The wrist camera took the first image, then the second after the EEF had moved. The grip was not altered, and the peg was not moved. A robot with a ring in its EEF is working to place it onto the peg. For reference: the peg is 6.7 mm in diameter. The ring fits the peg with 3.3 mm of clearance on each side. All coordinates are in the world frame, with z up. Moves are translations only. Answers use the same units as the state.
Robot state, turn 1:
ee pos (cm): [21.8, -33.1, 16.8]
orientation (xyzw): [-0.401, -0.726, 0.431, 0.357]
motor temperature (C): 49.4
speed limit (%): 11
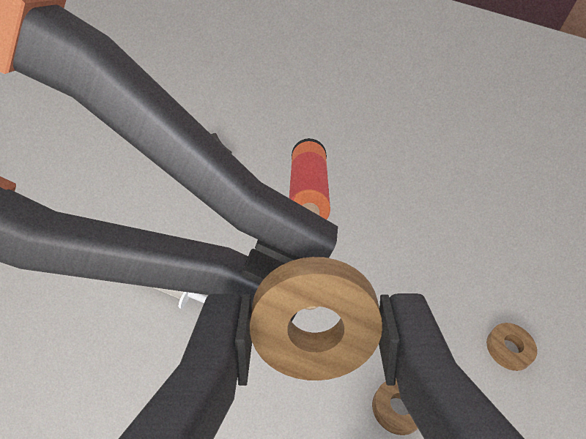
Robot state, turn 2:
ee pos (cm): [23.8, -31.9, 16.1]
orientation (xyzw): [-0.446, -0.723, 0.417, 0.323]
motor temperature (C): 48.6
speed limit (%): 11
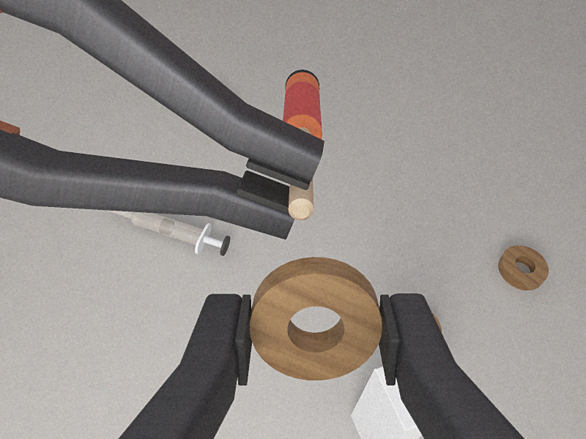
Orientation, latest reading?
[-0.446, -0.723, 0.417, 0.323]
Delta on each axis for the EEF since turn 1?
[2.0, 1.2, -0.7]
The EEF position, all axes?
[23.8, -31.9, 16.1]
